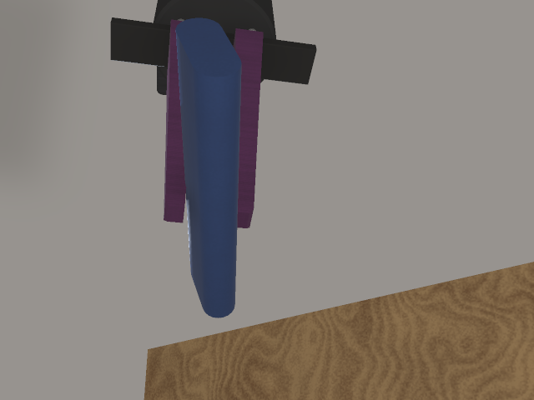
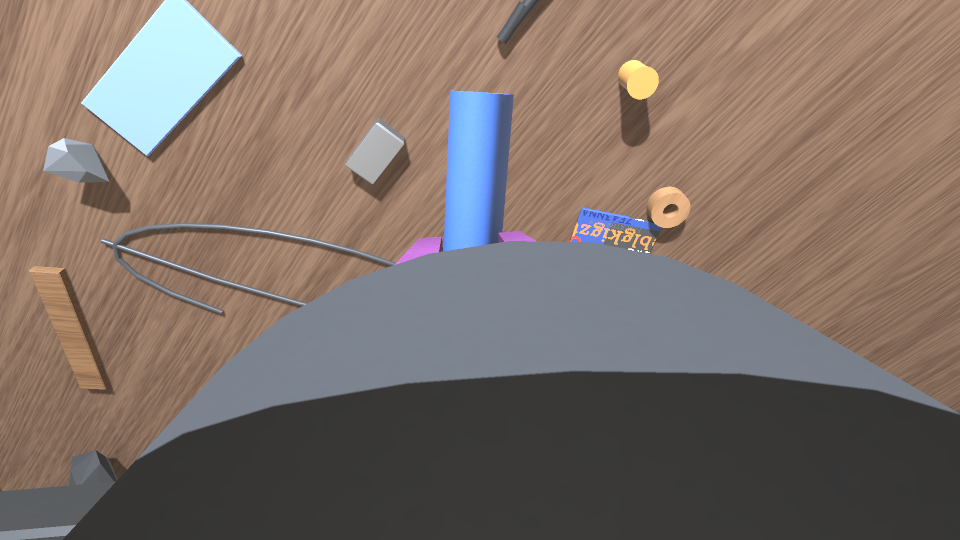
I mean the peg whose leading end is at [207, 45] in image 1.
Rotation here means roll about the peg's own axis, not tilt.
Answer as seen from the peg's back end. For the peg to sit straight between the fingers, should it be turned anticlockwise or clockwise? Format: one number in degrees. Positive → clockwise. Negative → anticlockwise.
-18
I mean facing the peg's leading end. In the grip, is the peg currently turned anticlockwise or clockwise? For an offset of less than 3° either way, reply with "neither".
anticlockwise
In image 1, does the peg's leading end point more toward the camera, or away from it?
toward
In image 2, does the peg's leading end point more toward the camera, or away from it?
away
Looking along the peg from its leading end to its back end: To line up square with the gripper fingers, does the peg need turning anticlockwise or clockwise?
clockwise
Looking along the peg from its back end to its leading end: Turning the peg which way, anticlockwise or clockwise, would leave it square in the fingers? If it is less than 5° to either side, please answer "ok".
anticlockwise
